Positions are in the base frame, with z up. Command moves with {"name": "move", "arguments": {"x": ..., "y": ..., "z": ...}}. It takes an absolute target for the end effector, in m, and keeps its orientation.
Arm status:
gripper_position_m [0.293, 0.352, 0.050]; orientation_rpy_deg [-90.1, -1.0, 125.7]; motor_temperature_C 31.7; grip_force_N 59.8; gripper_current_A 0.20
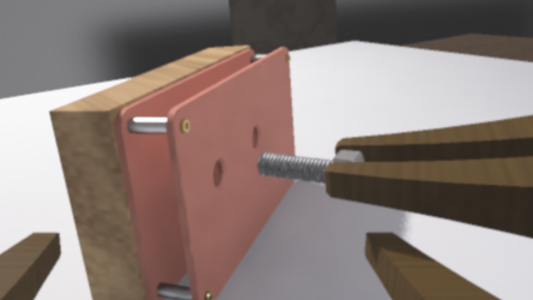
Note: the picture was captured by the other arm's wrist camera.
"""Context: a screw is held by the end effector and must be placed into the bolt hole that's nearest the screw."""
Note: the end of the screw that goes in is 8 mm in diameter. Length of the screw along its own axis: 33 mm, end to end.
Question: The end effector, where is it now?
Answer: [0.293, 0.352, 0.050]

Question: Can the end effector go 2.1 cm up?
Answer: {"name": "move", "arguments": {"x": 0.293, "y": 0.352, "z": 0.071}}
